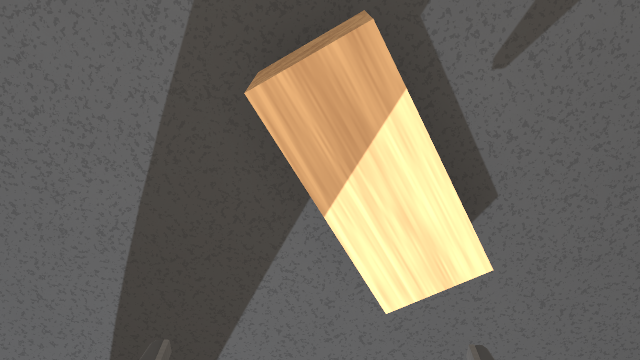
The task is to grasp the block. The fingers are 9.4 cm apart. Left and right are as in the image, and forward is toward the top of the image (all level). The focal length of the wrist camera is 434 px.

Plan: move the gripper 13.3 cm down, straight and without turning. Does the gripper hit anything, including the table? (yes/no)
yes
